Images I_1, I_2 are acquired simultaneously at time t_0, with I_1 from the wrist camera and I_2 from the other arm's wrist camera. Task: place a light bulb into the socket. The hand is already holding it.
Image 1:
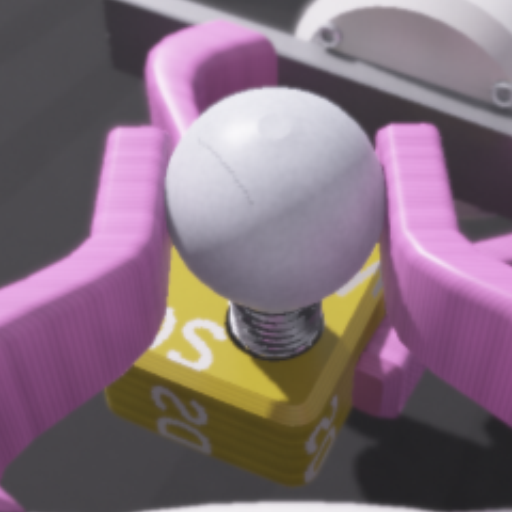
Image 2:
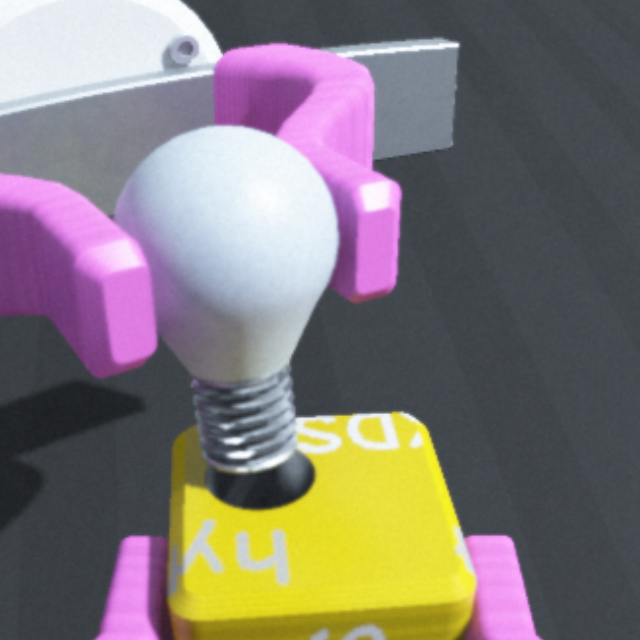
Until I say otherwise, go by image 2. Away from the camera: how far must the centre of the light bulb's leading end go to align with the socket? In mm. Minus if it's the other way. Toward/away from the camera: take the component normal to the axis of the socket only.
-2
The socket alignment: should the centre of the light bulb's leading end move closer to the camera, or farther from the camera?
Closer
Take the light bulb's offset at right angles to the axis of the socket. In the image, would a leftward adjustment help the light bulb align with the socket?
No
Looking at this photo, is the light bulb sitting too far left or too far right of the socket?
It's sitting too far left.
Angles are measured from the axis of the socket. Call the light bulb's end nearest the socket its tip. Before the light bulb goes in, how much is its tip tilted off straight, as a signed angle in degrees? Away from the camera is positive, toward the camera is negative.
-7°
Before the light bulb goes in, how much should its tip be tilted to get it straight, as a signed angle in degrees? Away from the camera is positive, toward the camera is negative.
+7°
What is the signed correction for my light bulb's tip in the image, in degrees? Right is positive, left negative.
-4°
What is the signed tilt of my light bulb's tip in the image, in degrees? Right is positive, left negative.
4°
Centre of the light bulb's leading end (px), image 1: (276, 320)
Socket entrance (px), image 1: (274, 320)
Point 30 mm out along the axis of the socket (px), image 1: (272, 156)
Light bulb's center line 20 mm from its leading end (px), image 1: (275, 233)
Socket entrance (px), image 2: (260, 474)
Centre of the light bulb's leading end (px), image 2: (250, 450)
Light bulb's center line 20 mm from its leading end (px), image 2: (231, 294)
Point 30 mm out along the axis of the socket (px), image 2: (250, 245)
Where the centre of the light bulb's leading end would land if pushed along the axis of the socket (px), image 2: (251, 466)
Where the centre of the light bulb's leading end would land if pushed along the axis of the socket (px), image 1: (276, 332)
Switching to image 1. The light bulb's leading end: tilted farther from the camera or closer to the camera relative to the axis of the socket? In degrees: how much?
8° farther
